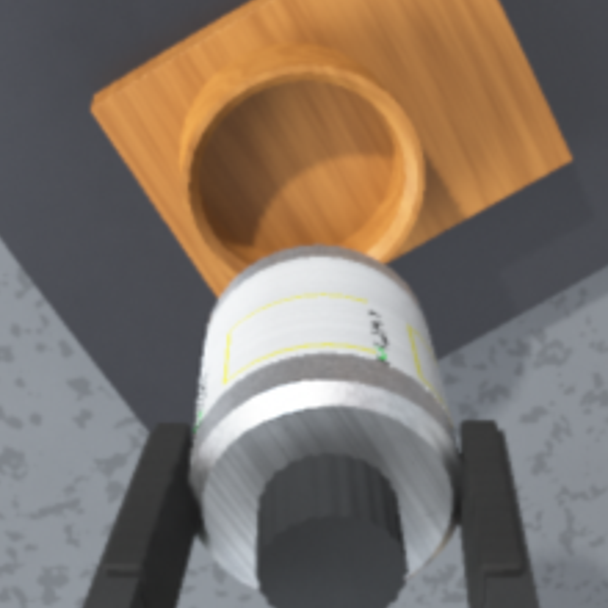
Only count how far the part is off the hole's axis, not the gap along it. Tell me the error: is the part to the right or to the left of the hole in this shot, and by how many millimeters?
To the left, 6.3 millimeters
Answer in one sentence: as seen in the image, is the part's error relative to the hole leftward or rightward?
Its error is leftward.
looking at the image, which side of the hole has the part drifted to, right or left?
left
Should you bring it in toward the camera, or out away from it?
In toward the camera
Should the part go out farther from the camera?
No
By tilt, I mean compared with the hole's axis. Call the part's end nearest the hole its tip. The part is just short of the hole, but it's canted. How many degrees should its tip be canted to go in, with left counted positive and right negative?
+6°
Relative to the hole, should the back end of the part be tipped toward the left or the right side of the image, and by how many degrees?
Toward the right side, 6 degrees
